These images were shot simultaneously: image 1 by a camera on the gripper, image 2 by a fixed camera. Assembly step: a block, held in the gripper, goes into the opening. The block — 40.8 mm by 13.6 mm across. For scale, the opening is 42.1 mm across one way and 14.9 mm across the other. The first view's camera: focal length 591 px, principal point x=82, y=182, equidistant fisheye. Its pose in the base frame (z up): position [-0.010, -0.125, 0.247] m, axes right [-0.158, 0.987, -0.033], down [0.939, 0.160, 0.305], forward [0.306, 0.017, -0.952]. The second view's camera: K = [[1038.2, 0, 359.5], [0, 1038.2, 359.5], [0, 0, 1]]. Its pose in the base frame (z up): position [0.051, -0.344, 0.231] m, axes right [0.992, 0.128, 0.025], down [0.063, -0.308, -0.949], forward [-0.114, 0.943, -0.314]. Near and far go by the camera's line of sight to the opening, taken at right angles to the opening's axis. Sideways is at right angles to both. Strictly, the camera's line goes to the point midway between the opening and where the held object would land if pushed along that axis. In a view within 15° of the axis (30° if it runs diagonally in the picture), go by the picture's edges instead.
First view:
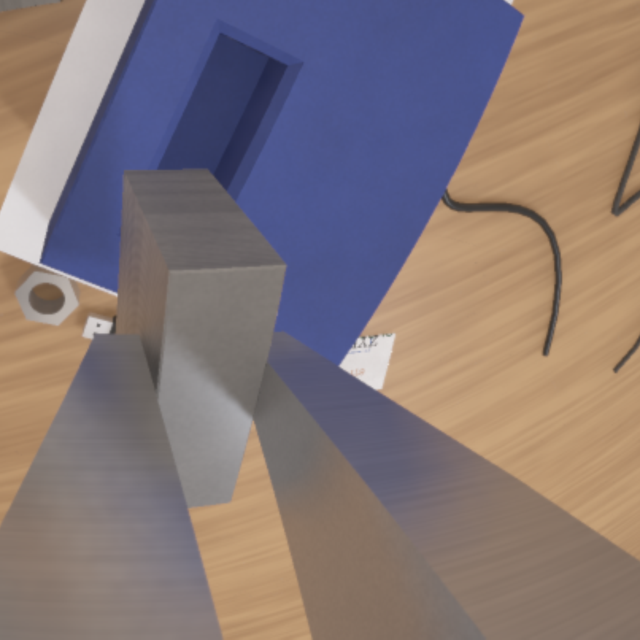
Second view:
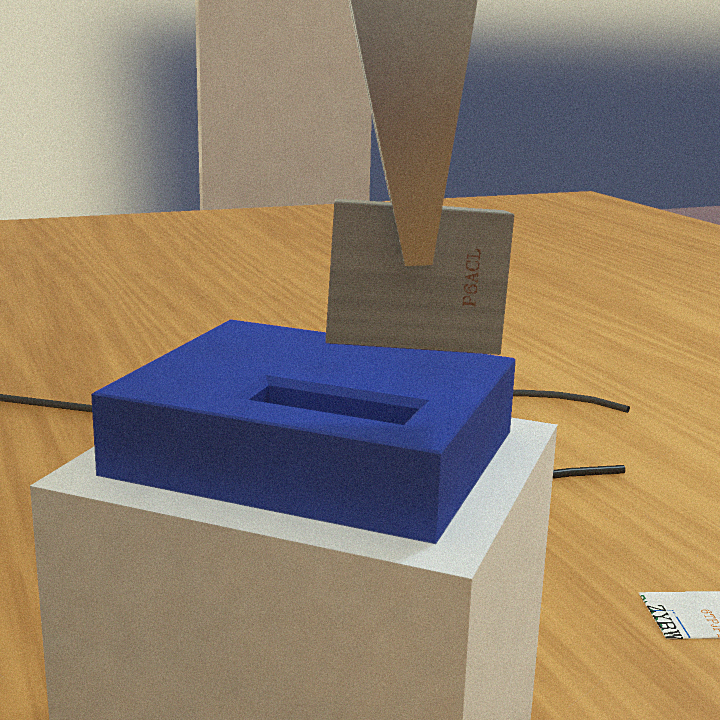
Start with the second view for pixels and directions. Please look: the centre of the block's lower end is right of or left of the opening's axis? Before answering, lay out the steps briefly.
Leading end at x=411, y=344, opening at x=331, y=398
Gap along the axis ≈ 18.2 mm
Pushed straight in, it lands at x=408, y=415
Its miss has a component of 77.3 px right
Scale that way ≈ 4.03 px/mm
Offset = 77.3 / 4.03 = 19.2 mm
=> right
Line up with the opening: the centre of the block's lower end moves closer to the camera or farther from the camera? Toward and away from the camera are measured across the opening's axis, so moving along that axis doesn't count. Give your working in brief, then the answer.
The second view: leading end at x=411, y=344, opening at x=331, y=398
The first view: leading end at x=157, y=282, opening at x=210, y=149
Let g be the gap along the axis, d the offset away from the second view's camera, and s the offset to the right in the second view
s ≈ 19.2 mm
In the second view it looks 13.3 mm out along the axis: 0.94 g + 0.35 d - 0.01 s = 13.3
In the first view it looks -19.9 mm across the axis (right is positive): 0.77 d - 0.64 s = -19.9
Solving: g = 18.0 mm, d = -9.9 mm
=> farther
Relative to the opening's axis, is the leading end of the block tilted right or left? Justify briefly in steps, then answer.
Leading end at x=411, y=344
10 mm back along its center line: x=414, y=302
If it were straight, that would be at x=412, y=303
The difference has a component of 1.8 px right
At about 4.25 px/mm, that's 1.8 / 4.25 = 0.4 mm
Its tail end leans asin(0.4 / 10) = 2° that way, so its leading end points left
=> left
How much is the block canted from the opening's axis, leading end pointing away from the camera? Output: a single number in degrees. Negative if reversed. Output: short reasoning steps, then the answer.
If it were straight, the block would be seen about 73° from end-on
It's seen about 80° from end-on
Its tail end leans 80 - 73 = 7° farther from the camera, so its leading end points closer to the camera
=> -7
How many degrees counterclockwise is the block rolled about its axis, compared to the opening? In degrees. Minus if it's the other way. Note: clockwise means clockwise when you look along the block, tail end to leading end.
22
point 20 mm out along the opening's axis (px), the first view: x=231, y=181
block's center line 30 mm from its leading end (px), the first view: x=202, y=396
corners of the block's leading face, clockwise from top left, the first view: x=123, y=169, x=207, y=168, x=183, y=372, x=112, y=376
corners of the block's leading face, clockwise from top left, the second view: x=325, y=333, x=492, y=344, x=500, y=355, x=325, y=343
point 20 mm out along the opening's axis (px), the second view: x=332, y=322
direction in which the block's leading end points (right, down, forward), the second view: [-0.07, 0.98, 0.20]
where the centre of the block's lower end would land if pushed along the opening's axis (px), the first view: x=149, y=240
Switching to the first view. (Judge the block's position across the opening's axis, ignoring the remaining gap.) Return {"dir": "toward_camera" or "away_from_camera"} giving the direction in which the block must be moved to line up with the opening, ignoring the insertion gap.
{"dir": "toward_camera"}
